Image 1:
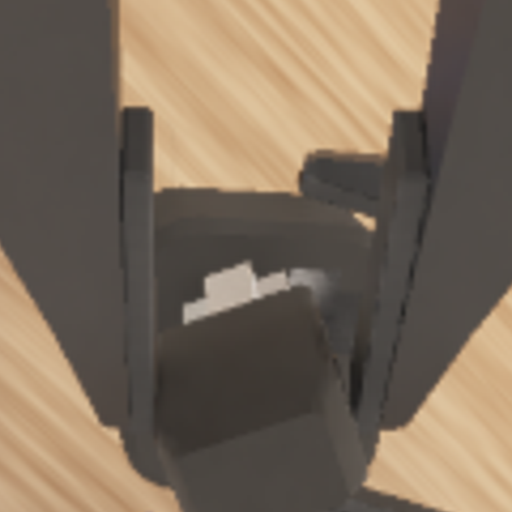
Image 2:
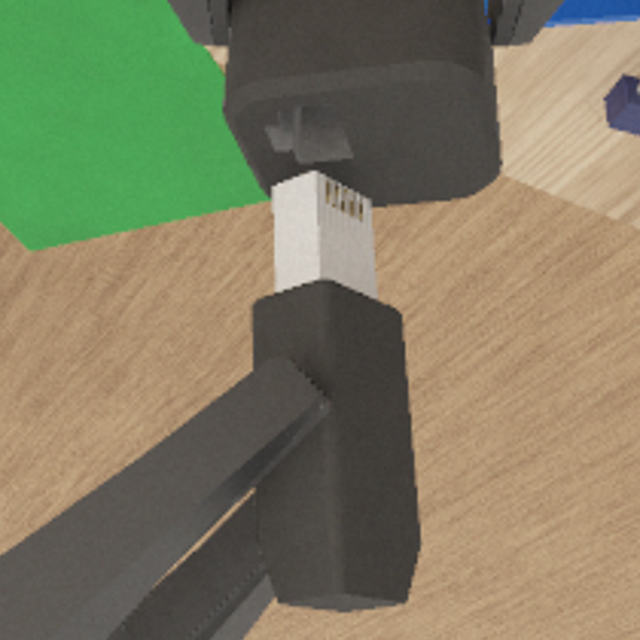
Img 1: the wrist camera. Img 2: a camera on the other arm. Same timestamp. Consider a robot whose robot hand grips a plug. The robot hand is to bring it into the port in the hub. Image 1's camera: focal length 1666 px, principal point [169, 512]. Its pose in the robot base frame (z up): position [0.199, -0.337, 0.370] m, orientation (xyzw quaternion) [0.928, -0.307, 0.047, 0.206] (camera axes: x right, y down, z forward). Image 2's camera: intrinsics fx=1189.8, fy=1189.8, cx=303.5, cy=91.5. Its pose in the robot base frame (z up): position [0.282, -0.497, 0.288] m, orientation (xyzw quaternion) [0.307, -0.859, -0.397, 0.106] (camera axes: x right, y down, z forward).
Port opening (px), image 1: [310, 321]
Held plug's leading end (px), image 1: [243, 315]
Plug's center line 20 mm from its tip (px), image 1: [250, 373]
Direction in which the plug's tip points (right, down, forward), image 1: [0.00, -0.39, 0.92]
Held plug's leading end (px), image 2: [322, 191]
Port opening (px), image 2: [315, 134]
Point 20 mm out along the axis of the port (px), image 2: [311, 283]
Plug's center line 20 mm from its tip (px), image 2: [330, 346]
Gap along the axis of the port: 3.1 mm
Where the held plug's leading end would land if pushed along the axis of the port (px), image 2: [322, 170]
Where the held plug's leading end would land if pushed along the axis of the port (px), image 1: [238, 308]
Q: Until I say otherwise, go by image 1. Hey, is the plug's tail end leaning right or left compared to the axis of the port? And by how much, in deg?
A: 6° left
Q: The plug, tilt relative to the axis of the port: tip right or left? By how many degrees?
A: 6° right
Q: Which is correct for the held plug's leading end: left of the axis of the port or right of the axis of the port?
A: Left
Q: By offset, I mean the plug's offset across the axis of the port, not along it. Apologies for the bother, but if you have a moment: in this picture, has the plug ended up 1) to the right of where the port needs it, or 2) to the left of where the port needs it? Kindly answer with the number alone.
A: 2
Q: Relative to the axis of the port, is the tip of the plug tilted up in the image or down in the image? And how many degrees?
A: 2° up
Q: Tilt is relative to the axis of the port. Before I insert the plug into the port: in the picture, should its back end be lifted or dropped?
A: Lifted
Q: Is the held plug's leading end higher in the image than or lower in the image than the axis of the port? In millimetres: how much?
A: 1.6 mm higher
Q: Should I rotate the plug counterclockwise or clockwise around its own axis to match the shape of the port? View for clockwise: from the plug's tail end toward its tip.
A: Clockwise
